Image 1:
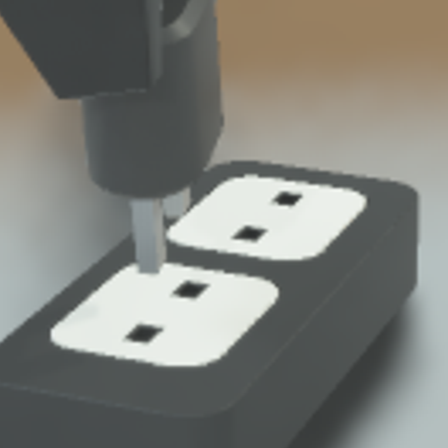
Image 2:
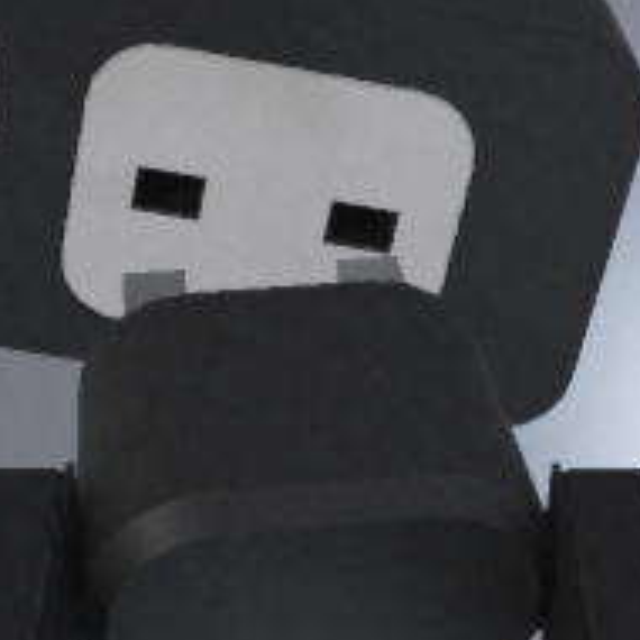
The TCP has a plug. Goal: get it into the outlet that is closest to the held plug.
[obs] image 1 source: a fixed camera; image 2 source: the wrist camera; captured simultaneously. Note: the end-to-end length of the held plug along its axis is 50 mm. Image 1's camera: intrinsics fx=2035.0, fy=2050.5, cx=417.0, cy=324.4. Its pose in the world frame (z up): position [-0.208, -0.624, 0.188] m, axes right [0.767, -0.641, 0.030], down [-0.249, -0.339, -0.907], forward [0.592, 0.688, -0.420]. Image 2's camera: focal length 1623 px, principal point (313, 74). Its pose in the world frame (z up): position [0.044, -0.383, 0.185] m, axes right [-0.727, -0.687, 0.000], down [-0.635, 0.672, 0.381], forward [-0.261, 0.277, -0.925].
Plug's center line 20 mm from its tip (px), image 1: (157, 144)
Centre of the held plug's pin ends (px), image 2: (260, 278)
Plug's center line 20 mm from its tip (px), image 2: (282, 390)
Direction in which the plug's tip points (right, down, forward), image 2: [-0.13, -0.40, 0.91]
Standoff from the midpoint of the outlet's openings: 15 mm
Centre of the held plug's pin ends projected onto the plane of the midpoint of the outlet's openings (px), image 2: (264, 211)
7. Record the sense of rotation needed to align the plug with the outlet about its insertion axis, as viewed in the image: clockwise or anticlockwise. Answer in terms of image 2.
clockwise
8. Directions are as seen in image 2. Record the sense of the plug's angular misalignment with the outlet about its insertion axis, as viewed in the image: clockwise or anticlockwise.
anticlockwise
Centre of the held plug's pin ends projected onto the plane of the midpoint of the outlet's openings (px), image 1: (167, 310)
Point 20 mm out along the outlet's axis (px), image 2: (259, 301)
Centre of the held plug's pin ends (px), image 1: (165, 238)
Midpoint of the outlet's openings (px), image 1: (167, 311)
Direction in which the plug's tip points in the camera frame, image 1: [0.01, 0.85, 0.53]
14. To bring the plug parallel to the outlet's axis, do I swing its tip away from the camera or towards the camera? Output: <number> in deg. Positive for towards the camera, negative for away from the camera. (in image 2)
-1
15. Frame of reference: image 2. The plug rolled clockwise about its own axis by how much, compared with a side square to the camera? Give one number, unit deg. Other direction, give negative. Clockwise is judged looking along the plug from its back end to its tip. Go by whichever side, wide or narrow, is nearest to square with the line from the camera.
9
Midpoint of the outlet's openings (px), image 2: (265, 210)
